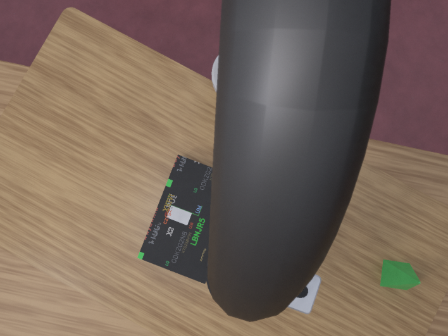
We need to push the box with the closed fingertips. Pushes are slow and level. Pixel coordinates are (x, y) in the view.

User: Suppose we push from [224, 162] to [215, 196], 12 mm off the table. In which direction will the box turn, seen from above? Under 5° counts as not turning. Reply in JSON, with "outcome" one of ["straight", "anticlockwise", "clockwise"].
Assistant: {"outcome": "clockwise"}
